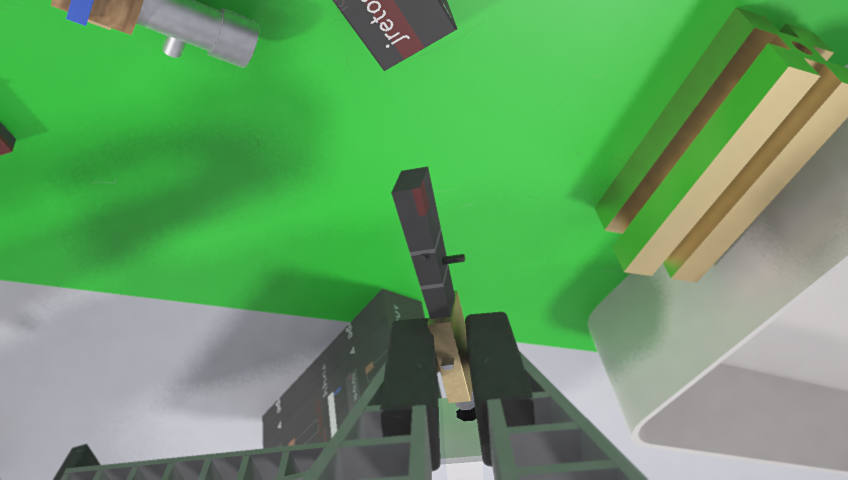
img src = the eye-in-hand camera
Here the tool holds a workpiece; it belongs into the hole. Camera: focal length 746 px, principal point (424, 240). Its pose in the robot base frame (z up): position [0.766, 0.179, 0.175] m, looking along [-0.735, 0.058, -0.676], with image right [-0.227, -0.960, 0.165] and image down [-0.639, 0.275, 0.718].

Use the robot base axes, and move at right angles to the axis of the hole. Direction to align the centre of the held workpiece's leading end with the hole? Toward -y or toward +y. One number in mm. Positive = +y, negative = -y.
0

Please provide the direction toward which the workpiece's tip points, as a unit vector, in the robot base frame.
[-0.92, 0.05, 0.39]

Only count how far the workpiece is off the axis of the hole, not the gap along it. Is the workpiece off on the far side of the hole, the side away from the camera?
No

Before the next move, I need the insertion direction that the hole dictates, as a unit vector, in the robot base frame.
[-0.91, 0.19, 0.37]

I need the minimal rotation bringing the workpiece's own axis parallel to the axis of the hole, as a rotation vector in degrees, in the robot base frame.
[-3, -1, -7]

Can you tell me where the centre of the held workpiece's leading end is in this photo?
(467, 403)

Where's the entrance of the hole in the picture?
(468, 413)

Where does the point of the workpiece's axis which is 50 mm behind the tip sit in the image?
(413, 191)

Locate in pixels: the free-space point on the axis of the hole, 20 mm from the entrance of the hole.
(462, 337)

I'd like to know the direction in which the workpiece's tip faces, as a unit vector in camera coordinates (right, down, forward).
[0.23, 0.88, 0.42]

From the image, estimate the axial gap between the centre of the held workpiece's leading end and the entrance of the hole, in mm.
5 mm
